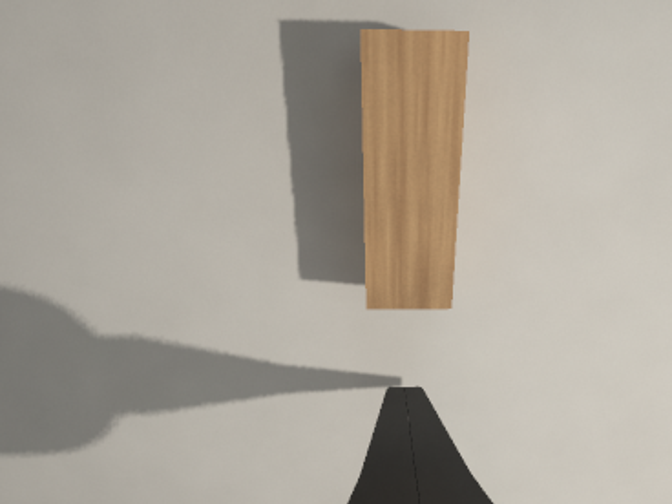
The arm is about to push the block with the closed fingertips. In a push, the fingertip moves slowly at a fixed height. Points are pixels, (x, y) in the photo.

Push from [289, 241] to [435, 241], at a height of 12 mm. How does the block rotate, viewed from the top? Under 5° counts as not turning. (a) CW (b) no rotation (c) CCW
c
